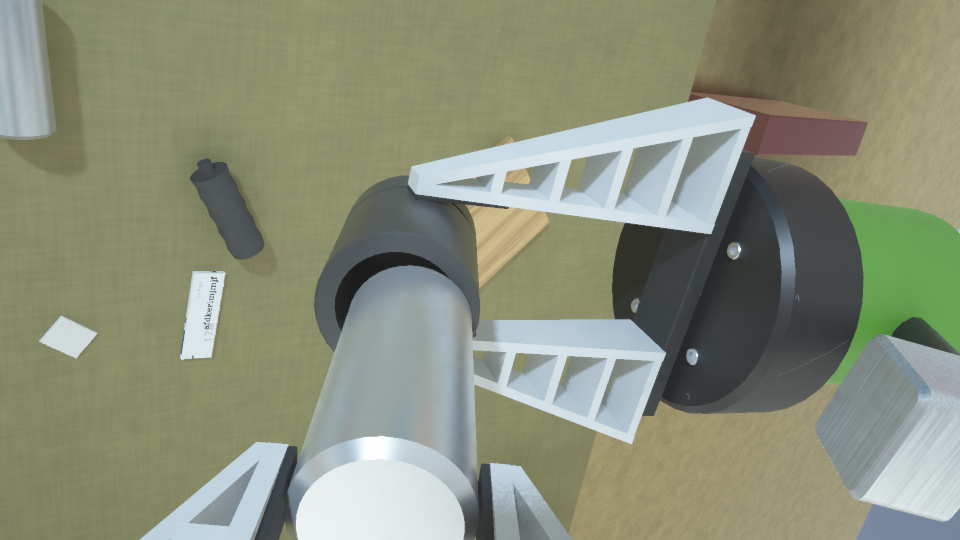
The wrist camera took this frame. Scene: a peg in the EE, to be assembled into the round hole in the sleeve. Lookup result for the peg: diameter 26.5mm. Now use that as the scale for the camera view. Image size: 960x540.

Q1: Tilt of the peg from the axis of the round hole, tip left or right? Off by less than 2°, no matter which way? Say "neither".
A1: neither

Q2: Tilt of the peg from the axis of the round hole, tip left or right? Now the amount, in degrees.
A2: 0.0°

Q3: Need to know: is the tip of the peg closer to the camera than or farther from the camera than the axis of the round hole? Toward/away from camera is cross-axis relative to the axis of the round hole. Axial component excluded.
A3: farther

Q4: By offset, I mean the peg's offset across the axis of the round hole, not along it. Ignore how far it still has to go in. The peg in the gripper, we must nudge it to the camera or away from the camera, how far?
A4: To the camera, 1.5 mm.

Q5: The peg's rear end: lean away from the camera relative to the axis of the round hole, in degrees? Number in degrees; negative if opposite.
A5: -0.8
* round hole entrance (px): [397, 309]
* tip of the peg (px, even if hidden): [410, 318]
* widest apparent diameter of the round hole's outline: 125 px
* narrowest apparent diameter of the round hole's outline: 111 px
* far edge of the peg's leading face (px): [403, 363]
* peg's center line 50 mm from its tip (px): [390, 463]
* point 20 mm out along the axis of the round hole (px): [388, 356]
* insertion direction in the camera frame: [-0.02, -0.39, 0.92]
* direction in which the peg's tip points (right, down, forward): [-0.03, -0.37, 0.93]

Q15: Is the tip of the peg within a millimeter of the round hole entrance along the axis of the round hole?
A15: yes
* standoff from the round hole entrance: 0.3 mm
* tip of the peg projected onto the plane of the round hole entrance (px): [411, 318]
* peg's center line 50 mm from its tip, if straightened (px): [389, 466]
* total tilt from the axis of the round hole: 0.8°
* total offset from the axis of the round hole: 3.5 mm
